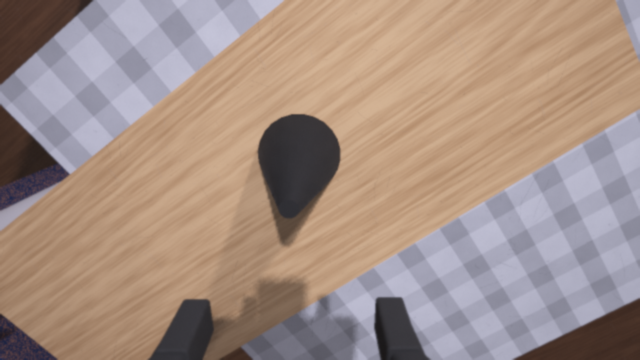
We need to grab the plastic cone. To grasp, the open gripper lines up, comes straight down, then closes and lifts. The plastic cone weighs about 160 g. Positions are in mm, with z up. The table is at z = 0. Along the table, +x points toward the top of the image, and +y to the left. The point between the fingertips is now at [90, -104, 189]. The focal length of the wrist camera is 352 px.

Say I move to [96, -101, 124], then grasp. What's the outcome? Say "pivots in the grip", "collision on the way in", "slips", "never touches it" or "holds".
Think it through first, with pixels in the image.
Open fingertips: [240, 220] and [350, 218]
Their height above the table: 124 mm
Way in: clear.
Between the pads: nothing. They close 11 mm short of it.
Answer: never touches it

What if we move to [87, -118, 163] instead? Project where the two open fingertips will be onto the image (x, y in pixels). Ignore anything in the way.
[263, 278] and [398, 277]
